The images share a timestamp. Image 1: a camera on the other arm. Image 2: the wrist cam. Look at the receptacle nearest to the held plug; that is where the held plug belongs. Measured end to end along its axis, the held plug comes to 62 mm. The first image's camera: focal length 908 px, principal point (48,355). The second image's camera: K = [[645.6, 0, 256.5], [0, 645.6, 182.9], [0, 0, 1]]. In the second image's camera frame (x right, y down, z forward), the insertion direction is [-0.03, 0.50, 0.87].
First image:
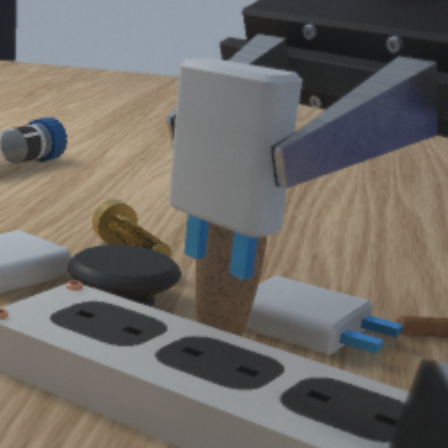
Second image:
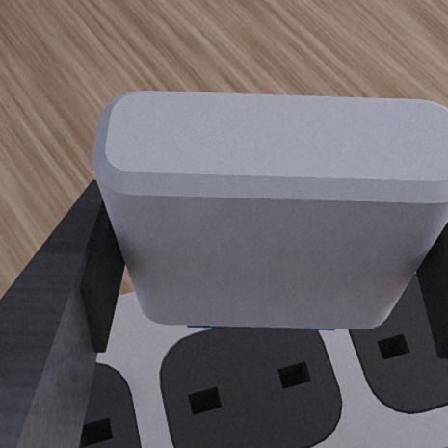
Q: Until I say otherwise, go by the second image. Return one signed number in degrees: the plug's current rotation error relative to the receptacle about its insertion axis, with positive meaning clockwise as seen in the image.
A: 16.7
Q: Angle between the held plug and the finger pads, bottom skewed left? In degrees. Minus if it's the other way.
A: 0.8
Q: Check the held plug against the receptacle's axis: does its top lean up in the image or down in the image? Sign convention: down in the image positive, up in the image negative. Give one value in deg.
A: -0.9
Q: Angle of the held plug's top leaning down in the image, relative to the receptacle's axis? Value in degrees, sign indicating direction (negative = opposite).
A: -0.9
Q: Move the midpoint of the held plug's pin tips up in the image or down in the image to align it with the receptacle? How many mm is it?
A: 5.4 mm down
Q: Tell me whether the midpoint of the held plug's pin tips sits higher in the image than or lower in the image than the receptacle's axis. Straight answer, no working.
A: higher
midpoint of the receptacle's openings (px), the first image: (219,361)
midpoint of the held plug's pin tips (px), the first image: (217,266)
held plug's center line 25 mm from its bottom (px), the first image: (225,190)
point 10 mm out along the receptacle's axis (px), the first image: (222,334)
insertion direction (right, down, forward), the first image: [-0.04, 0.91, 0.41]
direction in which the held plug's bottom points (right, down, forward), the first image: [-0.03, 0.91, 0.42]
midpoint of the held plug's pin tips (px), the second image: (261,319)
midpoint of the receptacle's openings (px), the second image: (250,387)
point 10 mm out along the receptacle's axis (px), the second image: (251,377)
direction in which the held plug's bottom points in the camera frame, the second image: [-0.04, 0.51, 0.86]
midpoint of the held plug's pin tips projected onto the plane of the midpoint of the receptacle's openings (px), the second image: (256,364)
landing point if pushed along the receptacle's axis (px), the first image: (204,362)
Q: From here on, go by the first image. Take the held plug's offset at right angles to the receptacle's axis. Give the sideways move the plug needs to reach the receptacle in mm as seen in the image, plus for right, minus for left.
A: +4.8 mm
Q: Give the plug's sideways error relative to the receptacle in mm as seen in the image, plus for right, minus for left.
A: -4.8 mm
